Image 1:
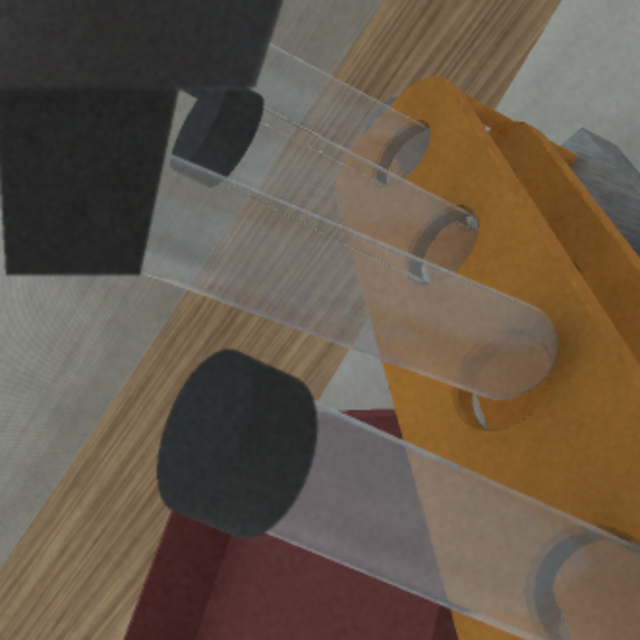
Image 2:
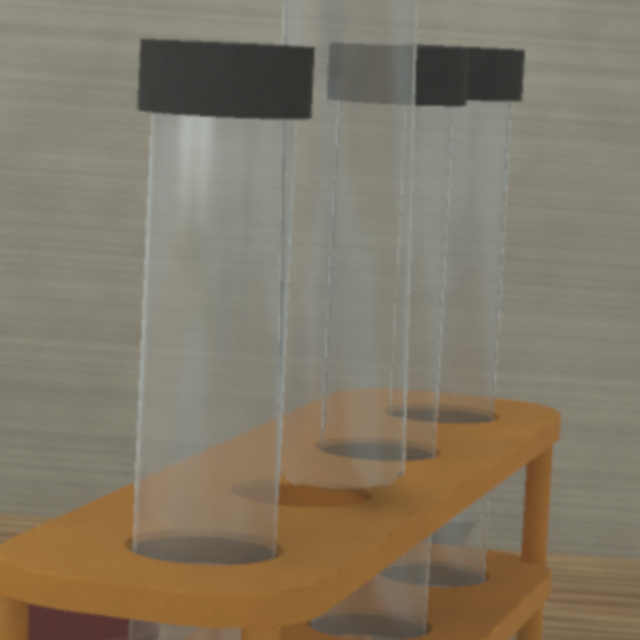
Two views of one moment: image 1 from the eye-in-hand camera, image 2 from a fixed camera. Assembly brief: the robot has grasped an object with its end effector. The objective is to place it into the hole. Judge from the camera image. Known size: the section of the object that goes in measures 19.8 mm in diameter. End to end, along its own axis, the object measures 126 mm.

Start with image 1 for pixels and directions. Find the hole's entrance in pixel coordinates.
(498, 379)
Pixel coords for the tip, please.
(508, 351)
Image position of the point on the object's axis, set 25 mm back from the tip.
(409, 313)
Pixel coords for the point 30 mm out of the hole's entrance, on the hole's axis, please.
(374, 320)
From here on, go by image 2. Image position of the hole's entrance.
(300, 492)
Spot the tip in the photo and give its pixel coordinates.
(340, 473)
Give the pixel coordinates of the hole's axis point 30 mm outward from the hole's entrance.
(310, 301)
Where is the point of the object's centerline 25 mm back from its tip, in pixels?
(343, 317)
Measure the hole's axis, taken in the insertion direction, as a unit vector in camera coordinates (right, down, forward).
[-0.05, 1.00, 0.08]
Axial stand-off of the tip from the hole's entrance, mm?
3.4 mm
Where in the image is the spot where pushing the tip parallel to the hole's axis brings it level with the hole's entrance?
(339, 495)
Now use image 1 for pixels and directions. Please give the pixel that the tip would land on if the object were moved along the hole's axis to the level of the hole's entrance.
(522, 358)
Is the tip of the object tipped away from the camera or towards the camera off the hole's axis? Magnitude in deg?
7° away
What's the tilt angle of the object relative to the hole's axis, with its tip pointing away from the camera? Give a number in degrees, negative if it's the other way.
+7
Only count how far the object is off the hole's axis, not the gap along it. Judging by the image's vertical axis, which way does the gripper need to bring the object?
Down
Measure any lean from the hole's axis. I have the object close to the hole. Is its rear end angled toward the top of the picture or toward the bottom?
Bottom
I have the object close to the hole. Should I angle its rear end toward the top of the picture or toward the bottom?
Top
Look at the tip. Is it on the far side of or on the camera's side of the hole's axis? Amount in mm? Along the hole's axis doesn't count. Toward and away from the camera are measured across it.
2.1 mm to the camera's side
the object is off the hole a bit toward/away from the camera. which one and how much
toward, 2.1 mm
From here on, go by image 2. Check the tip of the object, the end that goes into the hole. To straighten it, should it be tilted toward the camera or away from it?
Toward the camera
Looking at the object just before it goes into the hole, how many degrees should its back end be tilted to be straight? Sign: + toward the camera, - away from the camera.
-8°
